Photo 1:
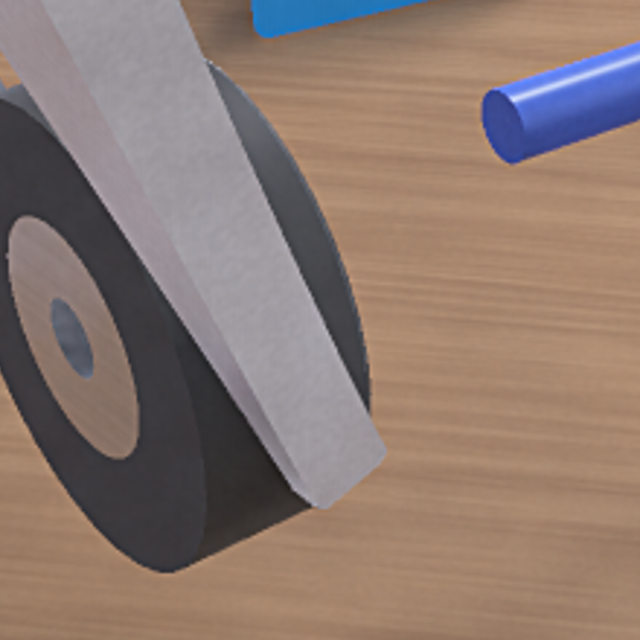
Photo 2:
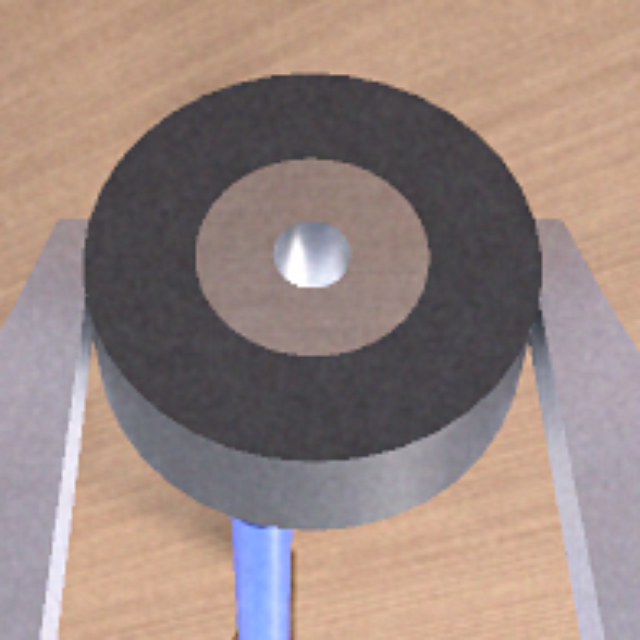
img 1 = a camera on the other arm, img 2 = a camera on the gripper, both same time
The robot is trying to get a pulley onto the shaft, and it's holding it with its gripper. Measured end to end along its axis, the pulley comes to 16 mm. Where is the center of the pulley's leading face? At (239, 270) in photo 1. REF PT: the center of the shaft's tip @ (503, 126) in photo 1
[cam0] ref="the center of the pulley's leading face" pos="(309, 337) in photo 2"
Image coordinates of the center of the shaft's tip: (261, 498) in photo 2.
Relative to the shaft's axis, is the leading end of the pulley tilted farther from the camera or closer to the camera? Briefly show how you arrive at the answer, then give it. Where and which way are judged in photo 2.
If it were straight, the pulley would be seen about 27° from end-on
It's seen about 30° from end-on
Its back end leans 30 - 27 = 3° farther from the camera, so its leading end points closer to the camera
Answer: closer

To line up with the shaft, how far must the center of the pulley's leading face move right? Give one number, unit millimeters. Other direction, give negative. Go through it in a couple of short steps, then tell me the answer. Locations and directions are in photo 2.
Leading end at (309, 337), shaft at (261, 498)
Gap along the axis ≈ 24.9 mm
Pushed straight on, it lands at (305, 434)
Its miss has a component of 42.7 px right
Scale that way ≈ 8.78 px/mm
Offset = 42.7 / 8.78 = 4.9 mm
Answer: -4.9

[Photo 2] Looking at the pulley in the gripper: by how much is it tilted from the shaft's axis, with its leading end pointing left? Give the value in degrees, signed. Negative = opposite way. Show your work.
Leading end at (309, 337)
10 mm back along its center line: (311, 286)
If it were straight, that would be at (311, 291)
The difference has a component of 0.4 px left
At about 10.31 px/mm, that's 0.4 / 10.31 = 0.0 mm
Its back end leans asin(0.0 / 10) = 0° that way
Answer: 0

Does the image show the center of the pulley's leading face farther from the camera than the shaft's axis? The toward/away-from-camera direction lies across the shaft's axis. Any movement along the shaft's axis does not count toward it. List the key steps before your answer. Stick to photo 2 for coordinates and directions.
Photo 2: leading end at (309, 337), shaft at (261, 498)
Photo 1: leading end at (239, 270), shaft at (503, 126)
Let g be the gap along the axis, d the offset away from photo 2's camera, and s the offset to the right in photo 2
s ≈ 4.9 mm
In photo 2 it looks 16.3 mm out along the axis: 0.36 g + 0.93 d - 0.03 s = 16.3
In photo 1 it looks 25.6 mm out along the axis: 0.87 g + 0.24 d + 0.43 s = 25.6
Solving: g = 24.8 mm, d = 8.1 mm
Answer: yes
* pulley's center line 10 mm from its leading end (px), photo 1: (136, 312)
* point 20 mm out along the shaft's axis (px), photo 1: (310, 191)
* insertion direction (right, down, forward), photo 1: [0.73, -0.28, 0.62]
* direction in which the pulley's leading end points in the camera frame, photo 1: [0.73, -0.33, 0.60]
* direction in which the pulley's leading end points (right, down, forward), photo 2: [0.00, 0.51, 0.86]
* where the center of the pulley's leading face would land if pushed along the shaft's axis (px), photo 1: (477, 187)

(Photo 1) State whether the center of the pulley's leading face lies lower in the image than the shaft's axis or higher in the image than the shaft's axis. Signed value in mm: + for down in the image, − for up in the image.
+4.5

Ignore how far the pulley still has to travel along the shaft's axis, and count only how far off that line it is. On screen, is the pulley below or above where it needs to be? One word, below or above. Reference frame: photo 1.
below
